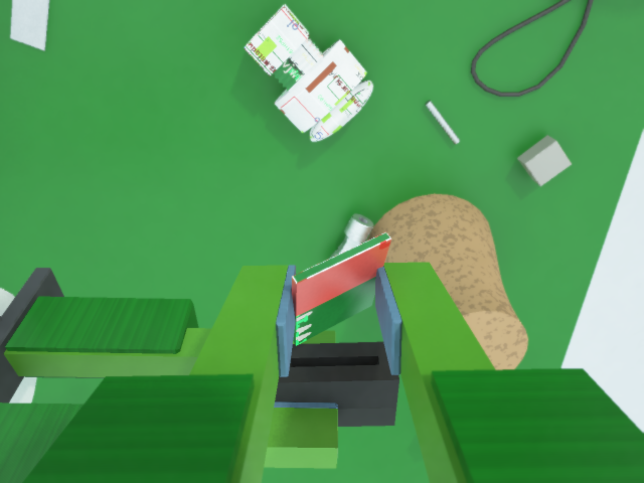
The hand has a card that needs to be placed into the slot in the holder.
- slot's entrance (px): [334, 361]
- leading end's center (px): [333, 322]
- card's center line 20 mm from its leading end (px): [339, 284]
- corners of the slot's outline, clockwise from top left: [290, 358], [378, 355], [379, 364], [290, 367]
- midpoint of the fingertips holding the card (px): [335, 285]
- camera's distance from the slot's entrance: 13.3 cm
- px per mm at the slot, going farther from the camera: 3.0
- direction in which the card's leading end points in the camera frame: [-0.05, 0.58, 0.81]
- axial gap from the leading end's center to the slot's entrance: 12.7 mm
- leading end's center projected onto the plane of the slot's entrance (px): [334, 351]

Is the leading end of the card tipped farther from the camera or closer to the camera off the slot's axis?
farther

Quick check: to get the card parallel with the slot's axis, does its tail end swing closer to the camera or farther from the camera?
farther

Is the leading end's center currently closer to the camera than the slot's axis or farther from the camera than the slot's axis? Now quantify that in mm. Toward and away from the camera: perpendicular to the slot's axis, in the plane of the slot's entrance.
3.4 mm farther

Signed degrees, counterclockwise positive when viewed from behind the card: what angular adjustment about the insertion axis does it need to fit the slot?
-31

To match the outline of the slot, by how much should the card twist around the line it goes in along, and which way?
Clockwise, 31°.

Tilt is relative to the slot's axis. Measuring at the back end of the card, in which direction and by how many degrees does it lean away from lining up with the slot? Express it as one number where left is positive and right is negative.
-5°

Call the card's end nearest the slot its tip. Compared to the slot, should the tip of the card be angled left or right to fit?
Right.

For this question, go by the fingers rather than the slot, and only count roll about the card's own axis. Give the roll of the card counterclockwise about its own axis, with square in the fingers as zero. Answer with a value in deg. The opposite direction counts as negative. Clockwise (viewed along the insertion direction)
30
